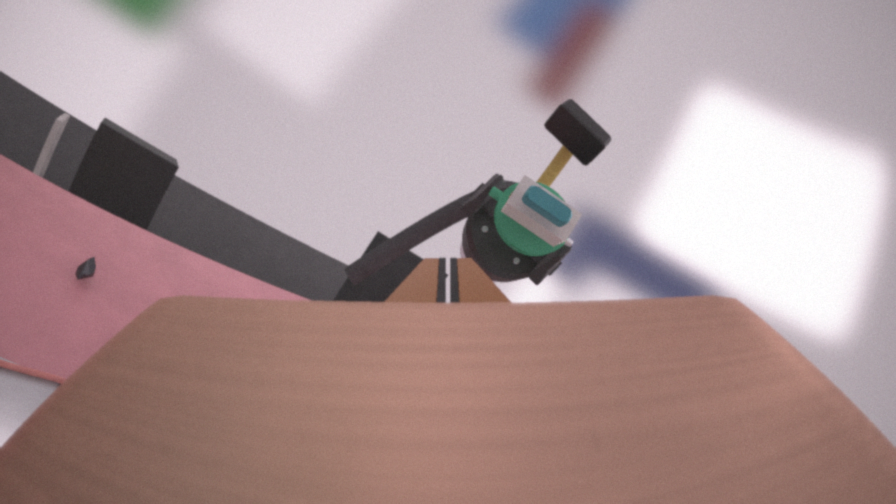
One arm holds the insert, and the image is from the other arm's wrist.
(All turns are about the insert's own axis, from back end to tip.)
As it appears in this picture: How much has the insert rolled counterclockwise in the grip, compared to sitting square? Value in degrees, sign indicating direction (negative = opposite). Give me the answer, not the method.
12

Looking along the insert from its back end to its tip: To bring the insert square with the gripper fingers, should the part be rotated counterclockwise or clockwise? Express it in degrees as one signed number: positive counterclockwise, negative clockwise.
12
